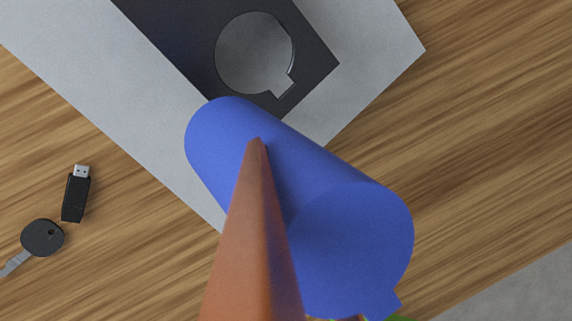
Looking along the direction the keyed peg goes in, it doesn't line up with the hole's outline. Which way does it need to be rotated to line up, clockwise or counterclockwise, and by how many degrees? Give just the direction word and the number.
counterclockwise 10
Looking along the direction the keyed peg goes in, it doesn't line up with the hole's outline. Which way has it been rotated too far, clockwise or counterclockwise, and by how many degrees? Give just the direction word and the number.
clockwise 10
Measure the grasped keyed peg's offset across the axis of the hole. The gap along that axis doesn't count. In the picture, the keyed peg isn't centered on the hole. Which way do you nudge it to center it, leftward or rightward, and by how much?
Rightward, 25.2 mm
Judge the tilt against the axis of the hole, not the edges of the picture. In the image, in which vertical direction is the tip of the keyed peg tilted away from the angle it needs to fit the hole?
Down
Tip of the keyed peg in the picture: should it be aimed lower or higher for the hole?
higher
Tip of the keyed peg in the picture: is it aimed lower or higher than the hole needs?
lower
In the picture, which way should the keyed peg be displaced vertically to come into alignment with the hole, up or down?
Up
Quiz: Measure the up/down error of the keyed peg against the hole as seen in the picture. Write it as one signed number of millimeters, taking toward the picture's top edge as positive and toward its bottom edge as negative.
-26.3 mm
